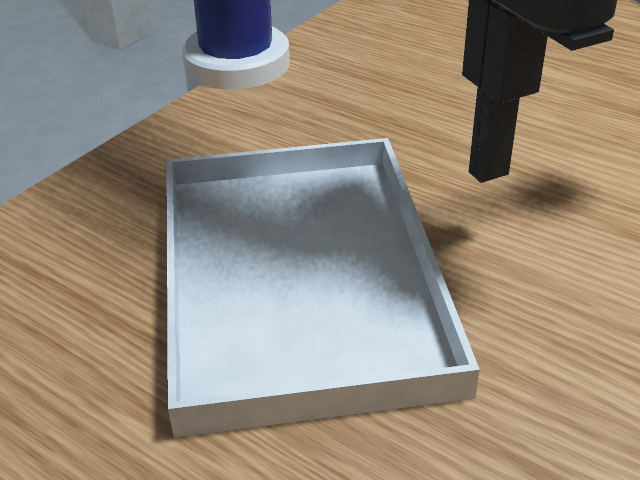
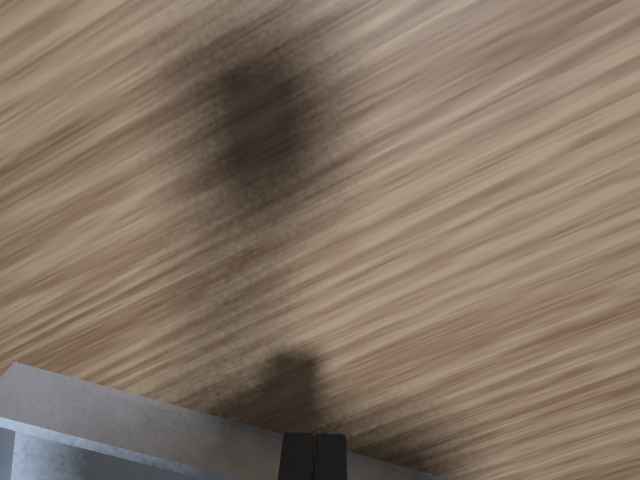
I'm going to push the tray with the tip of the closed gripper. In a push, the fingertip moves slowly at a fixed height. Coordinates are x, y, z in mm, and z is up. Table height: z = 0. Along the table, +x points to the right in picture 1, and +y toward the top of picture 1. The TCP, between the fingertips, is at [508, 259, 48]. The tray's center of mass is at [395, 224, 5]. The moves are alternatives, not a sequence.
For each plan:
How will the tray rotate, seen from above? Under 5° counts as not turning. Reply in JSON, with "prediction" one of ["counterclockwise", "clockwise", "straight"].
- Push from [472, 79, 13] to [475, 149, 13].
{"prediction": "counterclockwise"}
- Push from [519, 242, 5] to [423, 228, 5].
{"prediction": "straight"}
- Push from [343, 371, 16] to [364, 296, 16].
{"prediction": "straight"}
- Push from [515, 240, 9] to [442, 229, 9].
{"prediction": "straight"}
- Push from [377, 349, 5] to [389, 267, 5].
{"prediction": "straight"}
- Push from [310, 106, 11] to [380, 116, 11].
{"prediction": "counterclockwise"}
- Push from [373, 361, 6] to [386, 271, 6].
{"prediction": "straight"}
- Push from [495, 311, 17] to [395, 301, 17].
{"prediction": "counterclockwise"}
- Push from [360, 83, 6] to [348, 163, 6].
{"prediction": "clockwise"}
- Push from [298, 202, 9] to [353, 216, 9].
{"prediction": "straight"}
